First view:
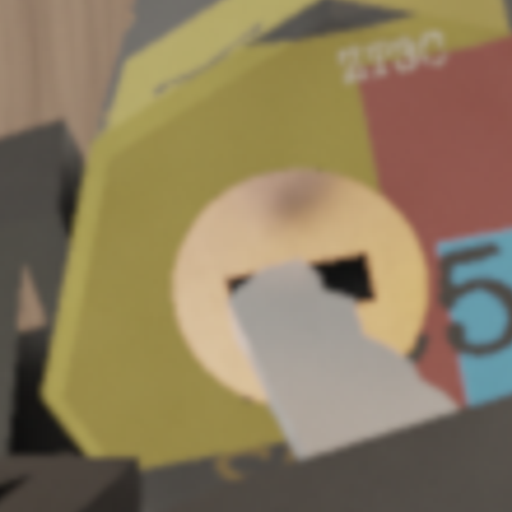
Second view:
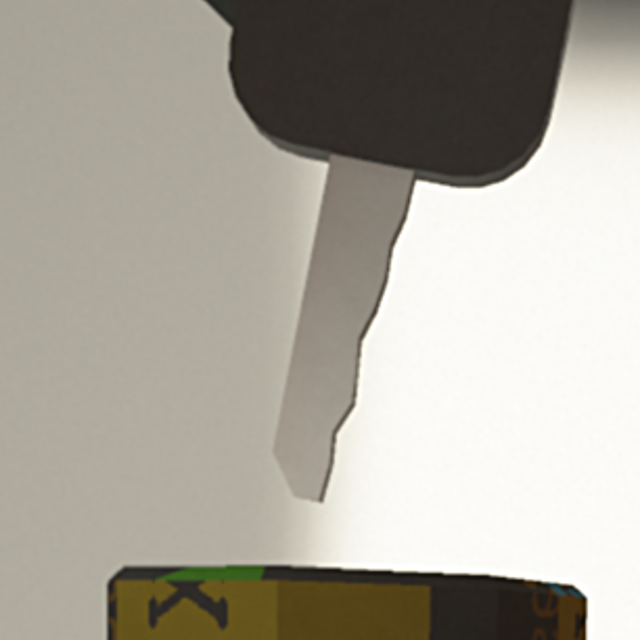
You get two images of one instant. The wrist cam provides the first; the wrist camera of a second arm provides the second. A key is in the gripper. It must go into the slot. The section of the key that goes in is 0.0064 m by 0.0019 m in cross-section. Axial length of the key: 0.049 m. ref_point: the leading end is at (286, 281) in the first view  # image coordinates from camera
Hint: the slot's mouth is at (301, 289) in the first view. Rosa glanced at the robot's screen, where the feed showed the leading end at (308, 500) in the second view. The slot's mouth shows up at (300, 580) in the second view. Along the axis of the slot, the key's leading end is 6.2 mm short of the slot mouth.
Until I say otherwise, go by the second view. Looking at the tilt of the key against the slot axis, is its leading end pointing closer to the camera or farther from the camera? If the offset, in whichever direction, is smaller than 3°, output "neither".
Farther

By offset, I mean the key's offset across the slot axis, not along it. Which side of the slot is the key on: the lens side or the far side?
the far side

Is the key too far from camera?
Yes

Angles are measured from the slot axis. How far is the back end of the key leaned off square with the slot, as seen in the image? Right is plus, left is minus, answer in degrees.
10°
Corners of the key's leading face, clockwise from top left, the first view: (261, 268), (301, 256), (310, 293), (271, 305)
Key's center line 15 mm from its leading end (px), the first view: (347, 383)
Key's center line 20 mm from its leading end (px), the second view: (361, 235)
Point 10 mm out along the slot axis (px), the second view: (302, 444)
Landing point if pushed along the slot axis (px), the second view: (306, 581)
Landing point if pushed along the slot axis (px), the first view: (288, 242)

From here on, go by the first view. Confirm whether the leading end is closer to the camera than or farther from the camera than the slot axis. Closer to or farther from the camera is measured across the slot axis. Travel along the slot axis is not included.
Closer

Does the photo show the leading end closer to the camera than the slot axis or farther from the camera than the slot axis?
Closer
